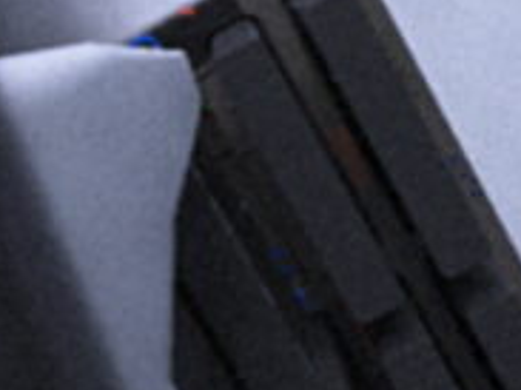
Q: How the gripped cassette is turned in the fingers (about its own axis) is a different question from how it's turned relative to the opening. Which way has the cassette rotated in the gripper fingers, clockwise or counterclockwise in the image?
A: Counterclockwise
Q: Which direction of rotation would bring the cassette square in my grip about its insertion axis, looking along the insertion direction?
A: Clockwise
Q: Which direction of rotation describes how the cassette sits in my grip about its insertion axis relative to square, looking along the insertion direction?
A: Counterclockwise
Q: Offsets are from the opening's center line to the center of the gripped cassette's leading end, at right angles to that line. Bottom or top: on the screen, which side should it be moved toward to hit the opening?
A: top
